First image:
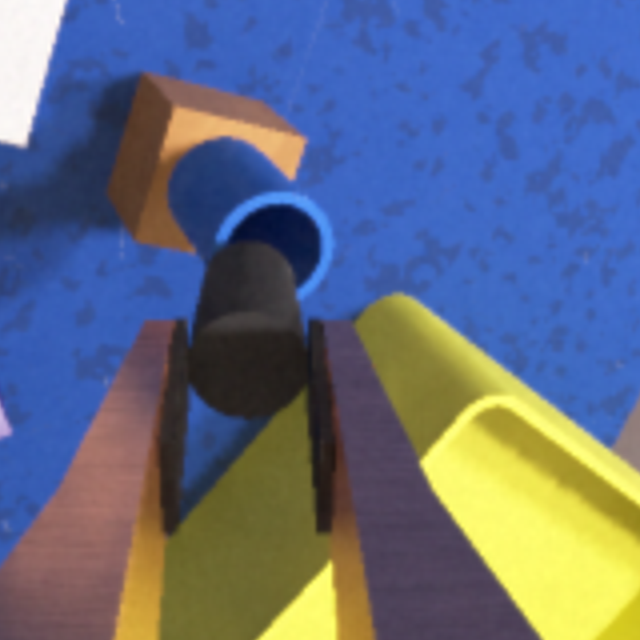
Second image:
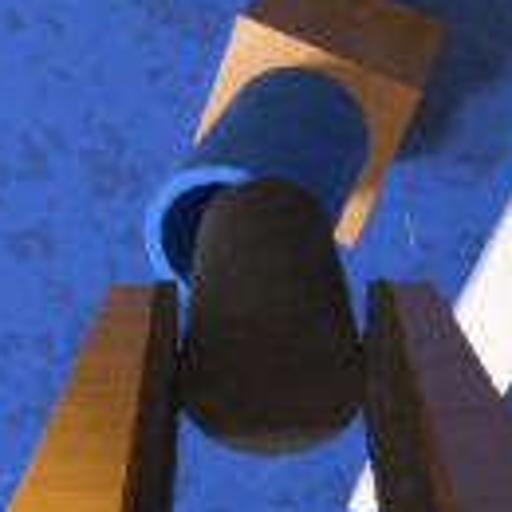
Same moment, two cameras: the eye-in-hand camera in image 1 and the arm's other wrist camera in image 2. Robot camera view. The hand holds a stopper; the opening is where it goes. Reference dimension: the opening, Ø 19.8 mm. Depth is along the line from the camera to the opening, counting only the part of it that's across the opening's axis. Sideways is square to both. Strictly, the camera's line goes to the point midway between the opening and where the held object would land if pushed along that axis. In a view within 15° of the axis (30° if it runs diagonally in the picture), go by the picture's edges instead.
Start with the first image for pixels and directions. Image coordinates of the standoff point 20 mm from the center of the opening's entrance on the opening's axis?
[309, 294]

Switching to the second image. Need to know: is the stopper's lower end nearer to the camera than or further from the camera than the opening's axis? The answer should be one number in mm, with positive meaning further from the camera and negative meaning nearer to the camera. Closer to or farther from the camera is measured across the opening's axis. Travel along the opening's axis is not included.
-6.5

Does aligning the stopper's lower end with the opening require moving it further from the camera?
yes

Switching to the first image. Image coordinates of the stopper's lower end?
[248, 282]

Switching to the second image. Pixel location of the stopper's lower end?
[265, 235]

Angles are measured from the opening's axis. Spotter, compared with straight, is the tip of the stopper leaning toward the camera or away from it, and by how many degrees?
Away from the camera, 8°

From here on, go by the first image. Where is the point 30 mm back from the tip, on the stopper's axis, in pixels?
[247, 360]

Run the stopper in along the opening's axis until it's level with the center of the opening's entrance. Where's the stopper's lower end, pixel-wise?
[244, 277]

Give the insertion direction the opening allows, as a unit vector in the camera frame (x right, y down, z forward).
[-0.30, -0.31, 0.90]

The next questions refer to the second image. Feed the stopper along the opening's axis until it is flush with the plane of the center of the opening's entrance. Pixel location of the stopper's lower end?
[271, 225]

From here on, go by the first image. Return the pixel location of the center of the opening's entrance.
[273, 252]

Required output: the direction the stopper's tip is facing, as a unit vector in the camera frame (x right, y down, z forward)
[0.00, -0.34, 0.94]

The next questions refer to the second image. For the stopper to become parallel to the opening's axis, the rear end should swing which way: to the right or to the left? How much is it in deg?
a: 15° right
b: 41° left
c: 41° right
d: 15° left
d

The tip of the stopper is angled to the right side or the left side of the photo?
It is angled to the left side.

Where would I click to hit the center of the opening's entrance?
[228, 246]

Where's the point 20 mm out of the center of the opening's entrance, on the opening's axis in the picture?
[177, 327]

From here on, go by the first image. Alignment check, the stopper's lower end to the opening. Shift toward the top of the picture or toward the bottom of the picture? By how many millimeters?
up, 4.4 mm

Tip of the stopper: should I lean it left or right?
Left.
